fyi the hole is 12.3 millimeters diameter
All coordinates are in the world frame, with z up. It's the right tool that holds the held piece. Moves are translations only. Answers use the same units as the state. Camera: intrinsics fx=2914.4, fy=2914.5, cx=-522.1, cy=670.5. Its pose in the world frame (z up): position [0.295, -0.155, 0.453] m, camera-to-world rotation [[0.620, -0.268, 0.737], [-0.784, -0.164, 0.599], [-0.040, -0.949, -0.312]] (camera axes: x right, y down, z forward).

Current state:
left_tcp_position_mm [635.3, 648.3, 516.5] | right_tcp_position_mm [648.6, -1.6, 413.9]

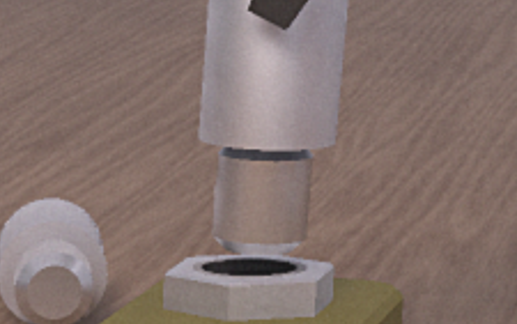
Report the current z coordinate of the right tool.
413.9 mm
